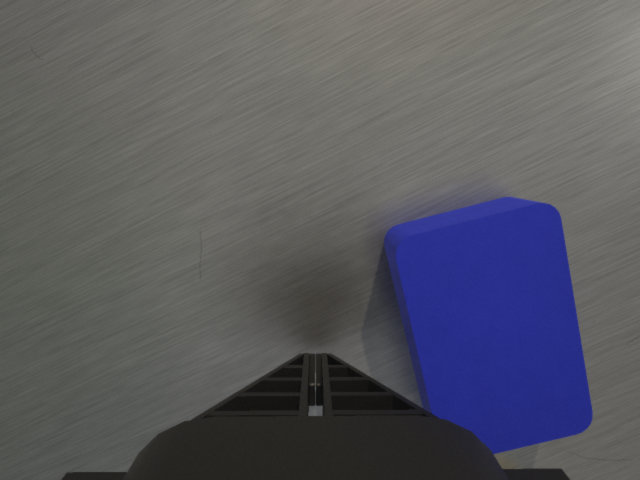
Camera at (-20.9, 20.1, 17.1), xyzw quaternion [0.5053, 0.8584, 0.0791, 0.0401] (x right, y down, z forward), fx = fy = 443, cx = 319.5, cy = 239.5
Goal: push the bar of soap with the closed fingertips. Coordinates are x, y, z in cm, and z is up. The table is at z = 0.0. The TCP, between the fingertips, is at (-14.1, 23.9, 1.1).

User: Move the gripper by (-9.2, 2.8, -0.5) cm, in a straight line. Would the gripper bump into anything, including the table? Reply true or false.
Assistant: true

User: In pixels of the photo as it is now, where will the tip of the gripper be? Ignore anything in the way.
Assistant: (499, 188)

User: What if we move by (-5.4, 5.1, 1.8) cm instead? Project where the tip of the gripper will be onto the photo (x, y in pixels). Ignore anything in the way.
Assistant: (523, 323)
